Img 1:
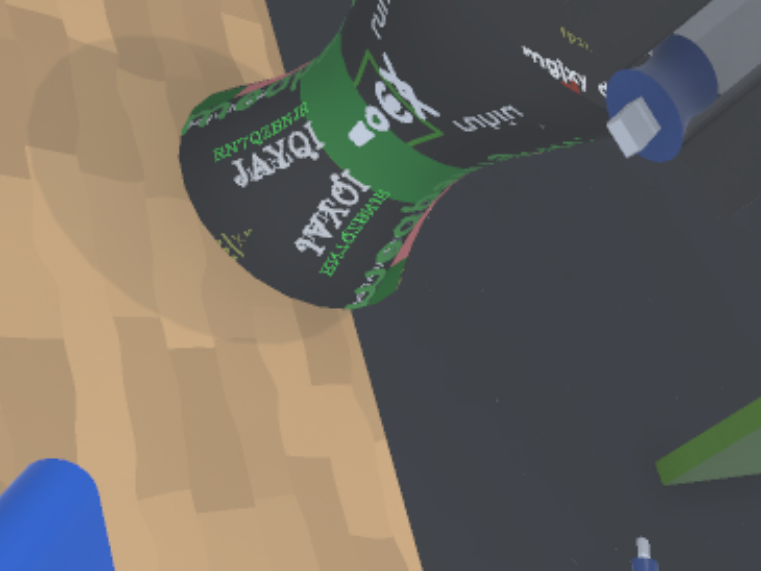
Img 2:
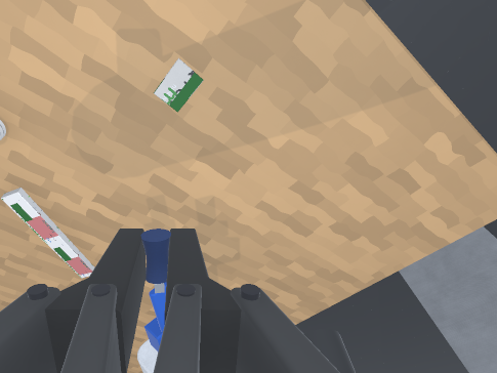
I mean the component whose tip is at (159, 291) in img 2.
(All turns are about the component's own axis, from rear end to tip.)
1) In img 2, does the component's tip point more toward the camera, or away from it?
Away
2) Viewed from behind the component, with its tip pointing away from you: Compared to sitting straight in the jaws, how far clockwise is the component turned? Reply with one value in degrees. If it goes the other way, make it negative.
-8
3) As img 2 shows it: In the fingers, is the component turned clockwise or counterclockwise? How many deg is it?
Counterclockwise, 8°
